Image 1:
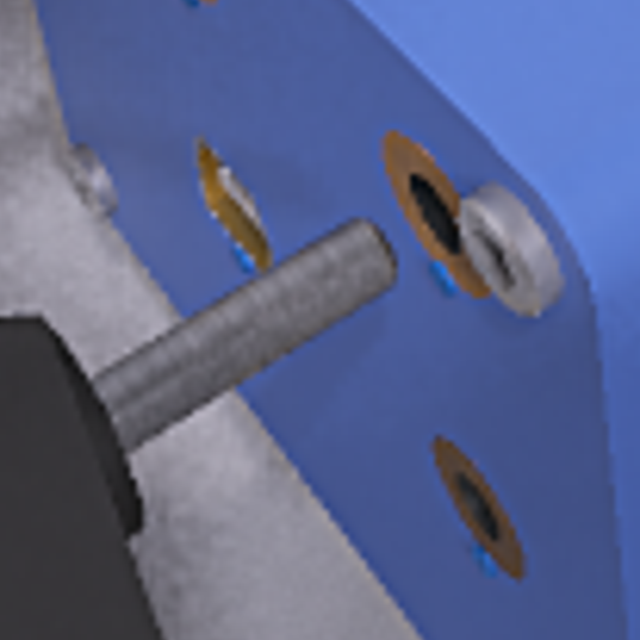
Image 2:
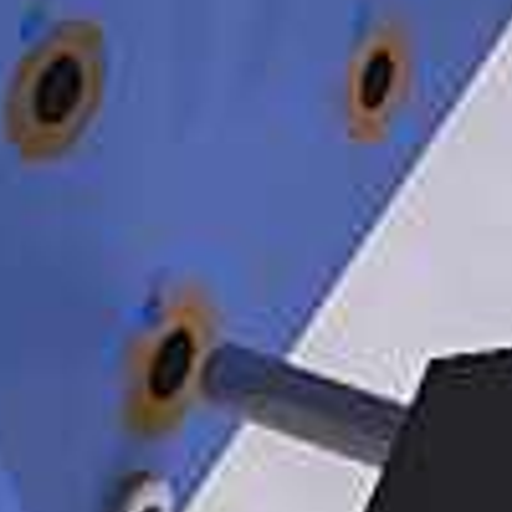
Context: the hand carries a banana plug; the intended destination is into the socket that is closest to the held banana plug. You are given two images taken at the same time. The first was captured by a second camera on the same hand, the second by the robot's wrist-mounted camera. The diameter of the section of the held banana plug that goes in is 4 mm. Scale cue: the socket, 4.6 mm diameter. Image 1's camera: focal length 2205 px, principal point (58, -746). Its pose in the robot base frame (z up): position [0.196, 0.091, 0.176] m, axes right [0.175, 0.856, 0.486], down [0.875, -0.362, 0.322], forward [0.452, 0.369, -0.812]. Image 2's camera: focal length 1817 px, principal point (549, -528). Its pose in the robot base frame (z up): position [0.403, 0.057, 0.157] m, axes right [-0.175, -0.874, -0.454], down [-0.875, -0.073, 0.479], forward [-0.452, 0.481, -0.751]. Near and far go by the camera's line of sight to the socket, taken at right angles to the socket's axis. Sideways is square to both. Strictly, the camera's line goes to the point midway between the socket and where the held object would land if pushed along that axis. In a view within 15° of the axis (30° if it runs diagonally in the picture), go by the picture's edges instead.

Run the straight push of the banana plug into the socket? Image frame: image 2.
Yes. It's lined up and straight, so guide it straight in.
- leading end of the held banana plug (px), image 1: (382, 246)
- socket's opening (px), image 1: (436, 213)
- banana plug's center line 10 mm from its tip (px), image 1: (226, 343)
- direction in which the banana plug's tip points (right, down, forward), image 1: [0.87, -0.35, 0.35]
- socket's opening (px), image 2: (171, 364)
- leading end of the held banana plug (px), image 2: (212, 372)
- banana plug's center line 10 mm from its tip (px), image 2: (337, 416)
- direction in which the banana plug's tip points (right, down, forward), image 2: [-0.89, -0.06, 0.46]
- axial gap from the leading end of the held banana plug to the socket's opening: 3 mm
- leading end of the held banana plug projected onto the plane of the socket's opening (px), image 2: (173, 356)
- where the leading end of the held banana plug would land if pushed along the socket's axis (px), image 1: (432, 213)
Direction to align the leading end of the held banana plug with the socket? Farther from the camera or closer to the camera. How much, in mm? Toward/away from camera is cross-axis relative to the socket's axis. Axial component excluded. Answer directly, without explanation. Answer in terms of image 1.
0 mm
